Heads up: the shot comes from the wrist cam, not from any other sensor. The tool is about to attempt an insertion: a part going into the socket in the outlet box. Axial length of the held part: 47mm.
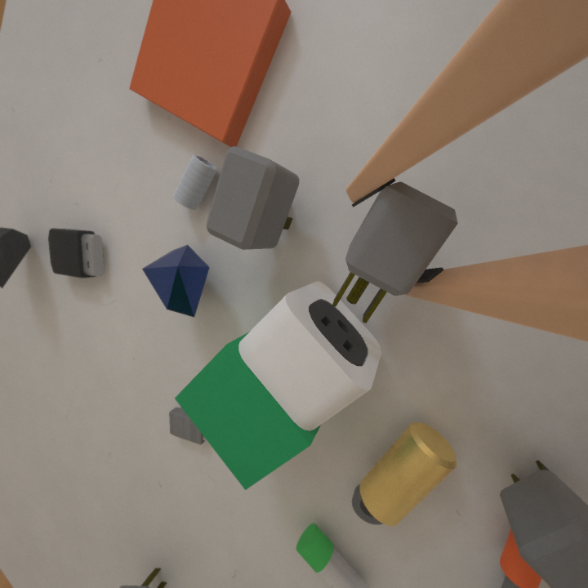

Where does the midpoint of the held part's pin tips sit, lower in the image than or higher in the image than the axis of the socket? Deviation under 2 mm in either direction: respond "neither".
higher
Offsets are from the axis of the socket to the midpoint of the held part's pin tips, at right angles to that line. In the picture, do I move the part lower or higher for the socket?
Move it lower in the picture.
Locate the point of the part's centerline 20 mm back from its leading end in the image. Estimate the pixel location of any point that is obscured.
[376, 263]
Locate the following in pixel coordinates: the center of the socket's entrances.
[340, 329]
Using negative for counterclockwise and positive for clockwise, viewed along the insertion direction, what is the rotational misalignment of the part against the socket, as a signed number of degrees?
-12°
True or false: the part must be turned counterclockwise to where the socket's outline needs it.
False
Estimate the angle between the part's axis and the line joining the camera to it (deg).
70
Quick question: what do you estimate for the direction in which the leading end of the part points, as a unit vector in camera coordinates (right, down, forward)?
[-0.43, 0.82, 0.39]
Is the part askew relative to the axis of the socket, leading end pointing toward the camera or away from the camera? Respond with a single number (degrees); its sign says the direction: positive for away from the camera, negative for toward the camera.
+5
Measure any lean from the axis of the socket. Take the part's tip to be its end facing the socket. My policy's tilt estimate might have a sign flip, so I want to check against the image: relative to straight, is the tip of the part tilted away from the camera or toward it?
The tip is tilted away from the camera.
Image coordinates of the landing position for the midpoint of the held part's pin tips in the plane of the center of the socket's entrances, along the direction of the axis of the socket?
[332, 322]
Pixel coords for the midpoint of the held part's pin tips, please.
[350, 306]
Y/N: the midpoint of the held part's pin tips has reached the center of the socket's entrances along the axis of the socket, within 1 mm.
no
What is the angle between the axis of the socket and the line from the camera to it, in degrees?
70
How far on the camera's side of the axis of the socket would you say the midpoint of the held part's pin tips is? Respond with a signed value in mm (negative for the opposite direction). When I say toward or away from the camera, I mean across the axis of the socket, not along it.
+0.5
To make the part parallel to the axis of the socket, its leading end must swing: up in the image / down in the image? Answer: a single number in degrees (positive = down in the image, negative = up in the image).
-15
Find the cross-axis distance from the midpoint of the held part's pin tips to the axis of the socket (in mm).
4.4
